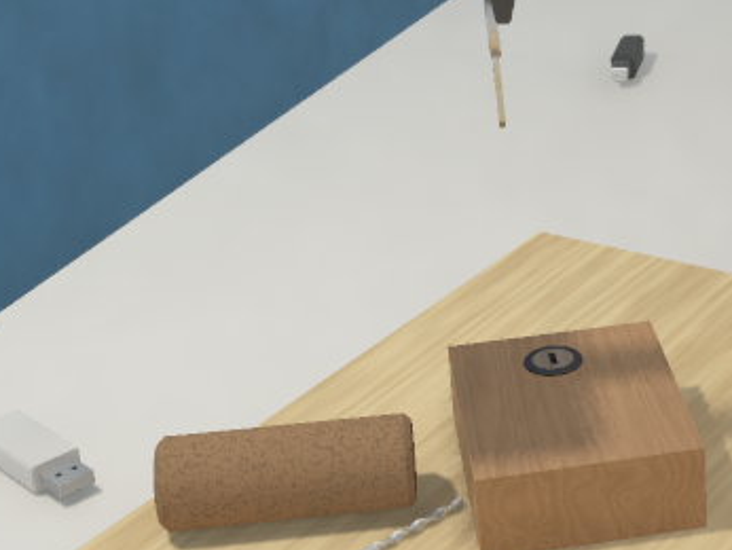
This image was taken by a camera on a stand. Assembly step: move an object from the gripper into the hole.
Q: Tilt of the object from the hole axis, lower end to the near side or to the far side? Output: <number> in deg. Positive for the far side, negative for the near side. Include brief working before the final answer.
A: If it were straight, the object would be seen about 69° from end-on
It's seen about 66° from end-on
Its top leans 69 - 66 = 3° to the near side, so its lower end points to the far side
=> 3
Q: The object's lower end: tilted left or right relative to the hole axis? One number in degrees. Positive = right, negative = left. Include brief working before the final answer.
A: Lower end at [502, 126]
30 mm back along its center line: [492, 32]
If it were straight, that would be at [496, 30]
The difference has a component of 3.4 px left
At about 3.46 px/mm, that's 3.4 / 3.46 = 1.0 mm
Its top leans asin(1.0 / 30) = 2° that way, so its lower end points right
=> 2
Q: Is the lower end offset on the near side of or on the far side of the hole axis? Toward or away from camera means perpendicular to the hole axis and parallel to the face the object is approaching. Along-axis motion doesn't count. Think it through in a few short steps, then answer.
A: Lower end at [502, 126], hole at [553, 358]
Gap along the axis ≈ 84.1 mm
Pushed straight in, it lands at [519, 375]
Its miss has a component of 14.2 px to the near side
Scale that way ≈ 1.53 px/mm
Offset = 14.2 / 1.53 = 9.3 mm
=> near side
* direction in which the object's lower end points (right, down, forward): [0.05, 0.91, 0.40]
